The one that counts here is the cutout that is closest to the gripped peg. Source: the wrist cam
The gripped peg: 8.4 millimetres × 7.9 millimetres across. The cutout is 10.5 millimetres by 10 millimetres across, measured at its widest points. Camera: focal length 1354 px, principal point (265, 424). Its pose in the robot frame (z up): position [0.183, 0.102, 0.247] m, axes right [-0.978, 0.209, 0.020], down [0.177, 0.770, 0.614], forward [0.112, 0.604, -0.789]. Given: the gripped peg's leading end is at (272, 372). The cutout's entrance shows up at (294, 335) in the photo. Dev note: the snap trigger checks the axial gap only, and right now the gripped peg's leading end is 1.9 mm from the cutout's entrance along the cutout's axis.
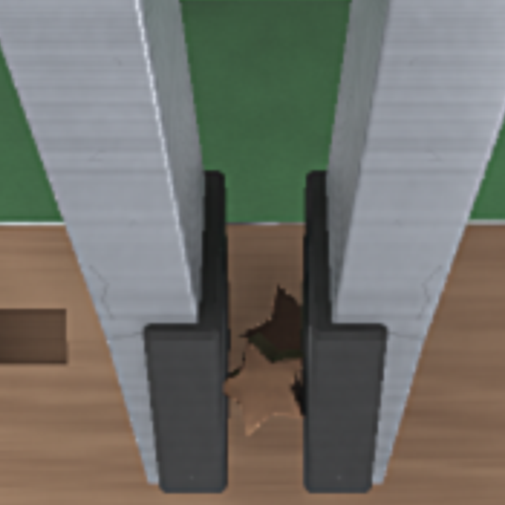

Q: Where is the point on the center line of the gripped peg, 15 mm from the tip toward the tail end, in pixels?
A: (266, 381)
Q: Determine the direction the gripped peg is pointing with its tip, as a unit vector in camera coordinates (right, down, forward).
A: [0.04, -0.09, 1.00]
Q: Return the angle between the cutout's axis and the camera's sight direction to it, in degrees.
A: 3
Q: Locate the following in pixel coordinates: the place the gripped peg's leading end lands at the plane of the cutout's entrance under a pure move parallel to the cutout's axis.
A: (271, 371)
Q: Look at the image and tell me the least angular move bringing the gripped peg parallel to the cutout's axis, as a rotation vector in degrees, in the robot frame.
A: [-2, -3, -2]
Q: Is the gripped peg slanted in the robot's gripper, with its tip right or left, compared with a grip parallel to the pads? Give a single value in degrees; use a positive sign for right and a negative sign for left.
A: 2
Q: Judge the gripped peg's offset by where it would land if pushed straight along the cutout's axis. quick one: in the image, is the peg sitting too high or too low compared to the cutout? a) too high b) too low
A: b
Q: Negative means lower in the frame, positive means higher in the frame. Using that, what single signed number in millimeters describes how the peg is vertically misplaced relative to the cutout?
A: -3.8 mm
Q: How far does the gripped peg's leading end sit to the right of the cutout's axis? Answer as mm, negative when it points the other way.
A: -2.4
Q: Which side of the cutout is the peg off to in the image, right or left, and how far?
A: Left, 2.4 mm
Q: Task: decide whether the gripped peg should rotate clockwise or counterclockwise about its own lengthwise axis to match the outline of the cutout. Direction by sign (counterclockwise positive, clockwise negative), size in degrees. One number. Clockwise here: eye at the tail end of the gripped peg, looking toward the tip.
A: 0
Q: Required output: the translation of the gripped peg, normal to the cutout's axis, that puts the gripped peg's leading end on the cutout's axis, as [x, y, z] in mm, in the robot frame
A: [-3.0, -2.6, -2.0]
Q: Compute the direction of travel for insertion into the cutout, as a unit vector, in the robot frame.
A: [0.11, 0.51, -0.85]
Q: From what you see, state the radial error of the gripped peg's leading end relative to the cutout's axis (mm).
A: 4.5
